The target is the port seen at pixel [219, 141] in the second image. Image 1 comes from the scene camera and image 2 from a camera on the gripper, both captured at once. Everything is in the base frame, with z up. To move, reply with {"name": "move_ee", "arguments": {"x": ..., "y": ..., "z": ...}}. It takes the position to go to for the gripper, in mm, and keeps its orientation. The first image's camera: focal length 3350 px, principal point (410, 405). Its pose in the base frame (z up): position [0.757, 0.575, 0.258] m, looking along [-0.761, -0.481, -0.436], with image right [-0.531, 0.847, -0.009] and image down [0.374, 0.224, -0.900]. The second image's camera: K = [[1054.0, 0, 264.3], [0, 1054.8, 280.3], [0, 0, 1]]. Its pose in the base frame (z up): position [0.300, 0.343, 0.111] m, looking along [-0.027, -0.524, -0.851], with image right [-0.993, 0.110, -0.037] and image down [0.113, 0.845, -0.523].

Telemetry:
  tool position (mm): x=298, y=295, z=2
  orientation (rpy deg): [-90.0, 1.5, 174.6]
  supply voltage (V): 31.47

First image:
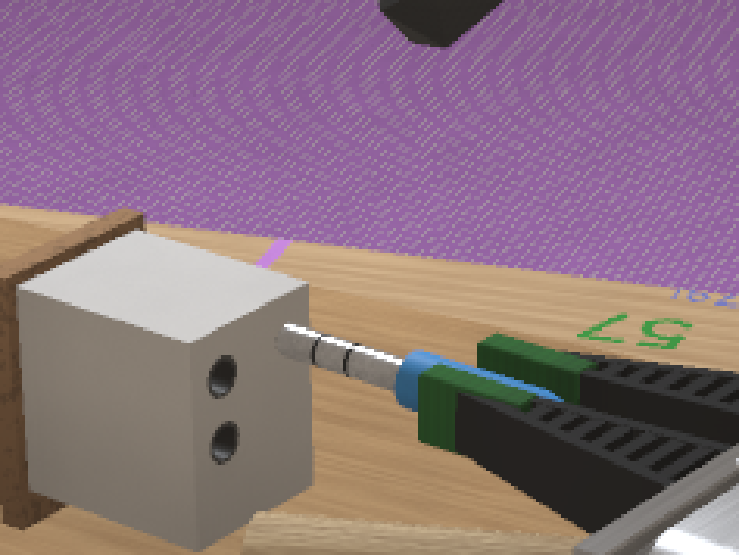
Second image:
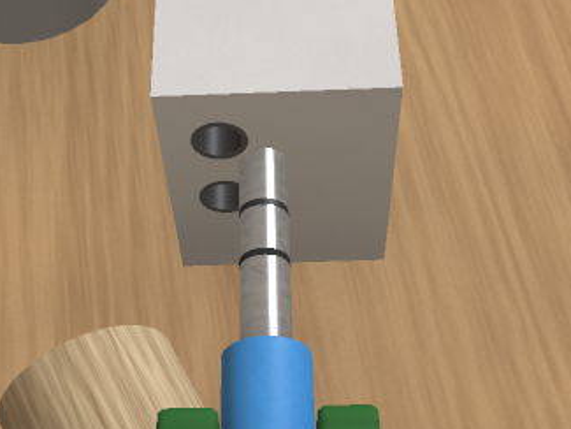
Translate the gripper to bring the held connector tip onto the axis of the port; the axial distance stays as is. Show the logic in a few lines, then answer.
Now at x=298, y=295, z=2
Move by x=6, y=-1, z=-8
x: 298 + 6 = 304
y: 295 - 1 = 294
z: 2 - 8 = -6
=> {"name": "move_ee", "arguments": {"x": 304, "y": 294, "z": -6}}
